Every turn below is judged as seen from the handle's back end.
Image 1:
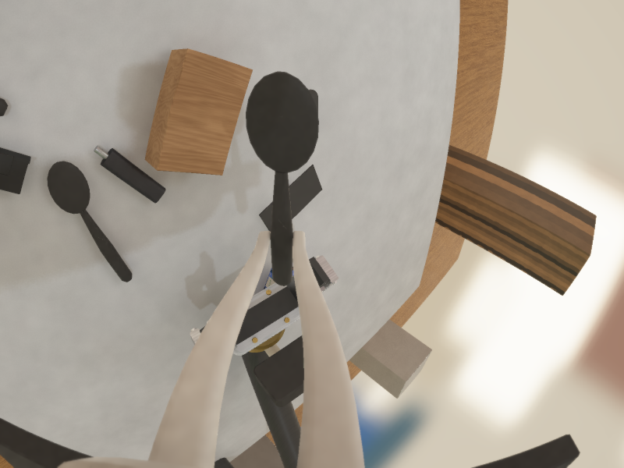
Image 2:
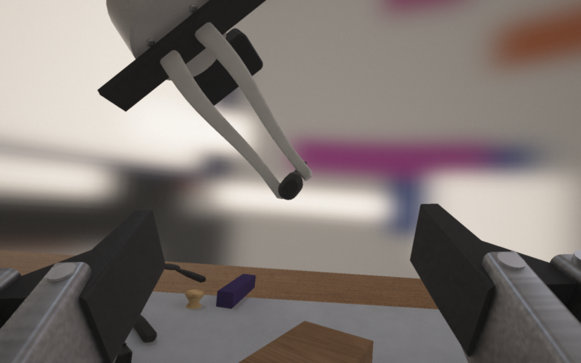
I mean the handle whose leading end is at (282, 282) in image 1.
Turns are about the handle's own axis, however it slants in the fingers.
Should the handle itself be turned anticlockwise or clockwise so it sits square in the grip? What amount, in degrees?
14° anticlockwise

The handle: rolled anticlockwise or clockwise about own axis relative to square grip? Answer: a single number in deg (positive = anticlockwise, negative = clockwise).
-14
